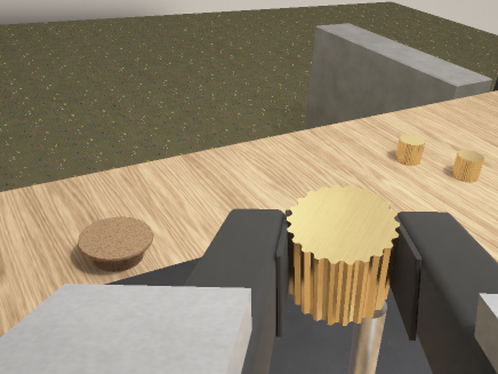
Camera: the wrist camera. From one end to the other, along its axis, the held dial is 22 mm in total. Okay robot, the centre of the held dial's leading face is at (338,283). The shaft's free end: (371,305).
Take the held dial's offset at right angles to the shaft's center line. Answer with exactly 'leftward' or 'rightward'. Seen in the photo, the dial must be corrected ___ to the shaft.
rightward

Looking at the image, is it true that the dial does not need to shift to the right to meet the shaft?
No

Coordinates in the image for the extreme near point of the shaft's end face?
(370,318)

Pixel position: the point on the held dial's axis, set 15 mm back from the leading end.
(341,242)

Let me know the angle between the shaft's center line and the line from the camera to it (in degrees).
36.6

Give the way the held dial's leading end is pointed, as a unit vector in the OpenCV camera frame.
[0.02, 0.72, 0.70]

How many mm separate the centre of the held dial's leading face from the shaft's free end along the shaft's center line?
7.4 mm

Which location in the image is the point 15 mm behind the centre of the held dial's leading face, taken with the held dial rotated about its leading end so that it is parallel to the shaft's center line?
(341,242)

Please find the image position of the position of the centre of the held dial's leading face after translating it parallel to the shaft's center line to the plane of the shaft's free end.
(336,301)
